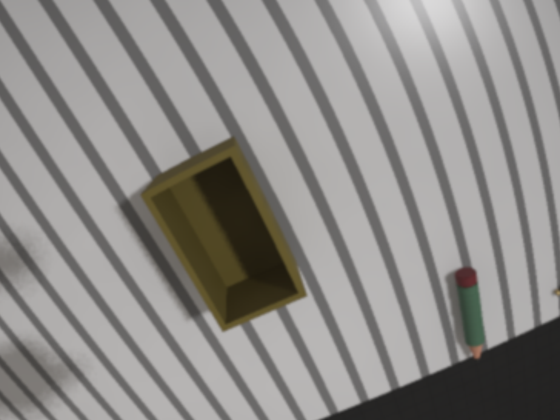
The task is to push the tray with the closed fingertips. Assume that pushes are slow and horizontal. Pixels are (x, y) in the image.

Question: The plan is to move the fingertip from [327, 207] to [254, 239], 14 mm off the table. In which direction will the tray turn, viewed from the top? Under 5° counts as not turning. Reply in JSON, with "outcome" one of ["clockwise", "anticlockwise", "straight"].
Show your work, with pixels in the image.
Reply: In the image, it goes mostly left.
The center of mass is at [228, 228].
The push's line passes below the center of mass.
Pushing left, below the center of mass, turns it clockwise.
Answer: {"outcome": "clockwise"}
